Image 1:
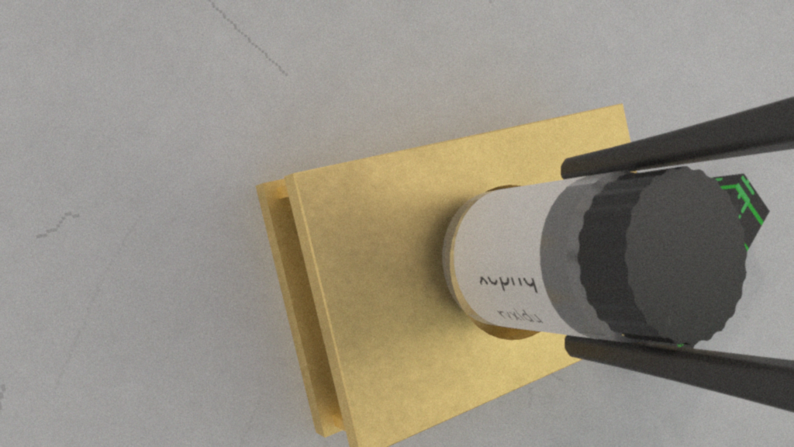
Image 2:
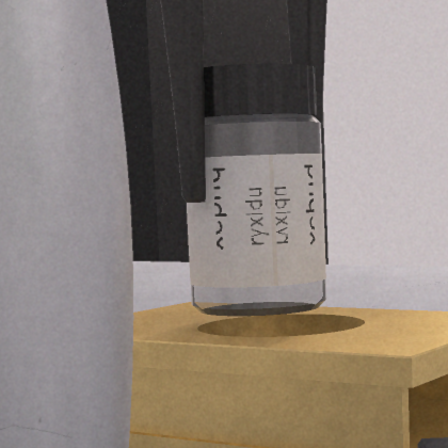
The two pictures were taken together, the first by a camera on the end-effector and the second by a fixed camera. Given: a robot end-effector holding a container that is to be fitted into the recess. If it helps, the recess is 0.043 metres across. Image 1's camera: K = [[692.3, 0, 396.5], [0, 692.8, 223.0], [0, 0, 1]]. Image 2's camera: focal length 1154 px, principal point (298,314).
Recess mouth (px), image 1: (515,262)
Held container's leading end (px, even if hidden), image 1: (494,257)
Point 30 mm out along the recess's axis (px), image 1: (593,261)
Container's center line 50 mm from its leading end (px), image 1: (641,255)
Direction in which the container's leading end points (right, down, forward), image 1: [-0.47, 0.05, 0.88]
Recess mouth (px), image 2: (281,324)
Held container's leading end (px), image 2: (259,308)
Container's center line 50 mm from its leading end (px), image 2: (251,115)
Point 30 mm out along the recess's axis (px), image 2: (276,207)
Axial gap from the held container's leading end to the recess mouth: 3.4 mm
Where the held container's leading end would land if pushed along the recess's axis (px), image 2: (260,321)
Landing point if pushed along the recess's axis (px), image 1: (487,257)

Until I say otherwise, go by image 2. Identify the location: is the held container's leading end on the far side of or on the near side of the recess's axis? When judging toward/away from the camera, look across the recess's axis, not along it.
Far side

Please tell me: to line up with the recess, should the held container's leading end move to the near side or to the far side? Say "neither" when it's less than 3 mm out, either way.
Near side

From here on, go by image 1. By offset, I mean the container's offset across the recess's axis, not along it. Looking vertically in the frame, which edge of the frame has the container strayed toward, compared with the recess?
The top edge
